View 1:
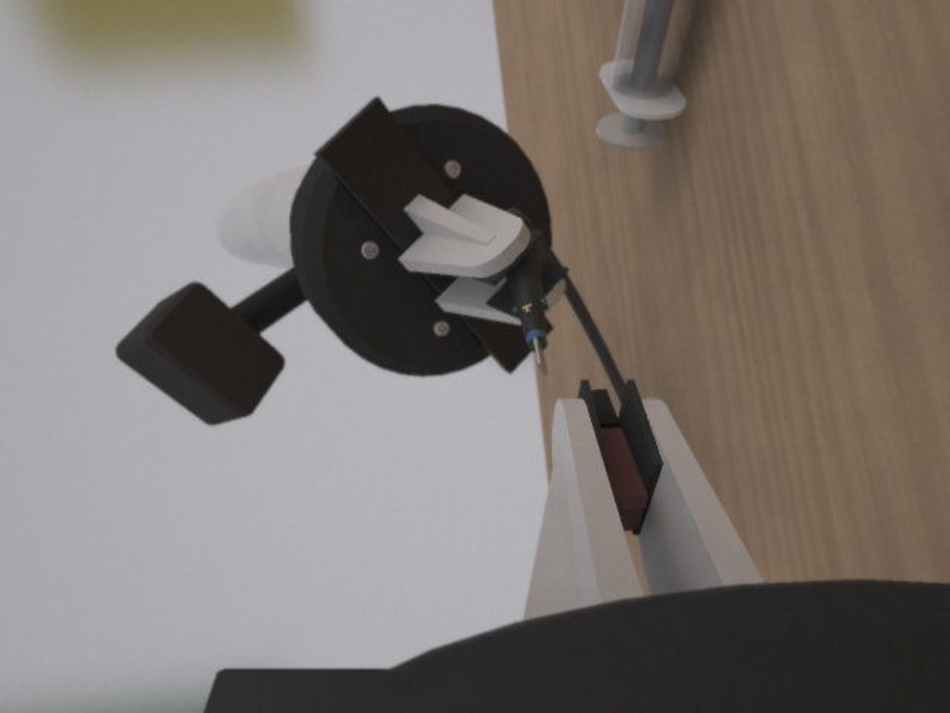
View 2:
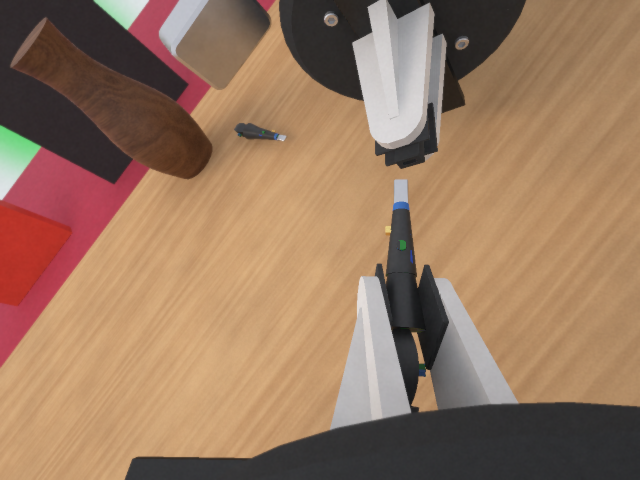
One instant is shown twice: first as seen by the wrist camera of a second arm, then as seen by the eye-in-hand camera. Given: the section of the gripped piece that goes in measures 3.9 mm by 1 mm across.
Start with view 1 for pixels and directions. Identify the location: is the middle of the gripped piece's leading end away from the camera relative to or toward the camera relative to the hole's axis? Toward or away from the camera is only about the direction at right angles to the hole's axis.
Toward

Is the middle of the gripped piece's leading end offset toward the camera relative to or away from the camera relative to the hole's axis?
Toward

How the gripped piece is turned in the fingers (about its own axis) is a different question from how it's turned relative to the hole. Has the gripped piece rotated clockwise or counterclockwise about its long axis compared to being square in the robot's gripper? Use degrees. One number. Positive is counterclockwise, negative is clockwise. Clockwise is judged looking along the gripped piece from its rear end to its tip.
11.5

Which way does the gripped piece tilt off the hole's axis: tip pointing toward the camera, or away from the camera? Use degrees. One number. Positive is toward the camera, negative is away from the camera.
-1.3

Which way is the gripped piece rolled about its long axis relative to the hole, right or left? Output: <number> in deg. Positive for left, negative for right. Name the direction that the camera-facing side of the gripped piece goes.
23.9

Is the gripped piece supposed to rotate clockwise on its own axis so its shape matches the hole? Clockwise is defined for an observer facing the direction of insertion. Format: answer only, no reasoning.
No

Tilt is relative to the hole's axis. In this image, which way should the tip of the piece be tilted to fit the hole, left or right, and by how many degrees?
Right, 2.5 degrees

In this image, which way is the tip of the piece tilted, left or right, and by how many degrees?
Left, 2.5 degrees
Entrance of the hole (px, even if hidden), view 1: (589, 404)
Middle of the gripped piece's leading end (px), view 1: (542, 369)
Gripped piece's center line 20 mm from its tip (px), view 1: (530, 308)
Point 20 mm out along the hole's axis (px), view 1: (566, 337)
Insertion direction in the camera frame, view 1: [0.07, 0.63, -0.78]
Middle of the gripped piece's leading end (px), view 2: (400, 180)
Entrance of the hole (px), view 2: (409, 162)
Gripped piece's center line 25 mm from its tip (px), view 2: (401, 267)
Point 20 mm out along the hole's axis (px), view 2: (411, 222)
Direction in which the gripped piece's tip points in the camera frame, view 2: [0.07, -0.94, 0.34]
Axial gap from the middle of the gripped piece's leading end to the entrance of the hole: 10.0 mm
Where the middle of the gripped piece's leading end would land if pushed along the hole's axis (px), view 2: (400, 150)
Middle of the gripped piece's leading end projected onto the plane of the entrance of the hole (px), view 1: (552, 405)
